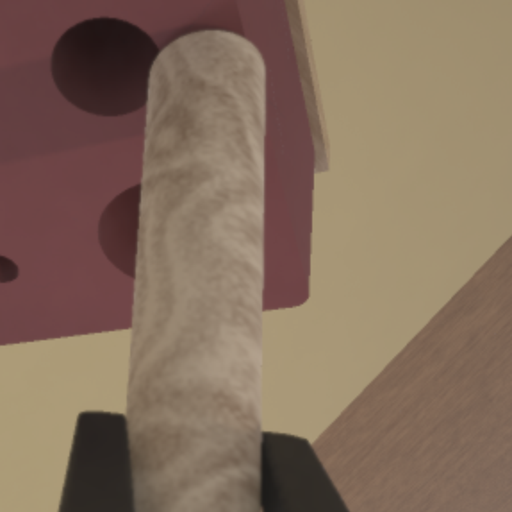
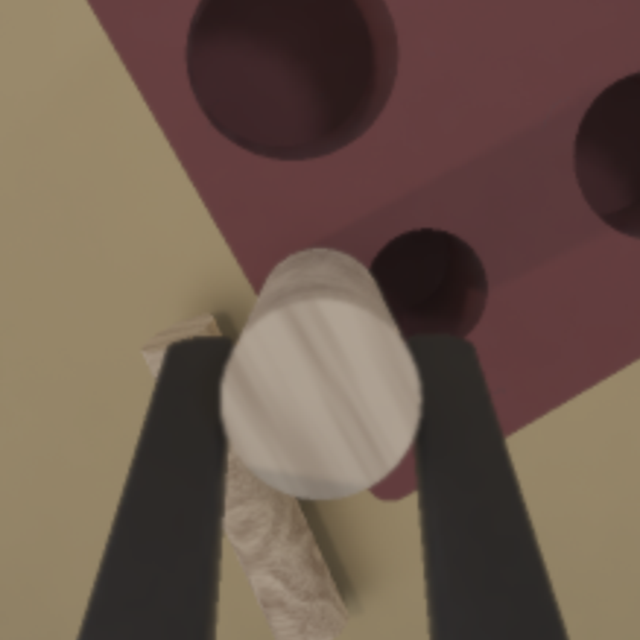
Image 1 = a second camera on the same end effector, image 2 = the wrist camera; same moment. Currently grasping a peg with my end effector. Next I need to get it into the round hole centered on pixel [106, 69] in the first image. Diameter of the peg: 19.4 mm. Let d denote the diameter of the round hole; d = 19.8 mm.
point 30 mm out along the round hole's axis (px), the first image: (82, 201)
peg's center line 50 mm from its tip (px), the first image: (195, 334)
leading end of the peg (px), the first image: (206, 78)
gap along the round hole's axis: 1.1 mm
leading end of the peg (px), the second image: (320, 310)
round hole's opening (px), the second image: (426, 290)

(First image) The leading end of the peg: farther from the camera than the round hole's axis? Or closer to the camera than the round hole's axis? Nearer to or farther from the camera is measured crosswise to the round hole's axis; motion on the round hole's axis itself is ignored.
closer

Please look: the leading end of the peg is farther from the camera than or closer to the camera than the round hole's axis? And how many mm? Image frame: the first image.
closer, 1.3 mm

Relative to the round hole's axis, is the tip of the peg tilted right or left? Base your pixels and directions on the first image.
left

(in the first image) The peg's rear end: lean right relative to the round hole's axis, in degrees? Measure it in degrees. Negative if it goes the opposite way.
4

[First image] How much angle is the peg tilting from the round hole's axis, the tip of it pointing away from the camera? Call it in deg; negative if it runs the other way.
-4

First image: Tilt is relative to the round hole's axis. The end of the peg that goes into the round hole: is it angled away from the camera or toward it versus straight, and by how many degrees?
Toward the camera, 4°
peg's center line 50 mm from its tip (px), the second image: (320, 351)
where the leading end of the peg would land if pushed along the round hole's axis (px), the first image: (206, 74)
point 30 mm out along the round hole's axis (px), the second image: (458, 324)
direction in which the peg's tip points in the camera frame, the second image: [0.00, 0.05, 1.00]
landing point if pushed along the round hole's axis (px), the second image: (319, 309)

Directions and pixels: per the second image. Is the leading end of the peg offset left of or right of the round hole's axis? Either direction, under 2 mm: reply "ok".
left

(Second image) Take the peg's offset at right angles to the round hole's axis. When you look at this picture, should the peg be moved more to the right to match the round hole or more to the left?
right

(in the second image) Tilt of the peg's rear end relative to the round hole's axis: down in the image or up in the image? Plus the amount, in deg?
up, 4 degrees
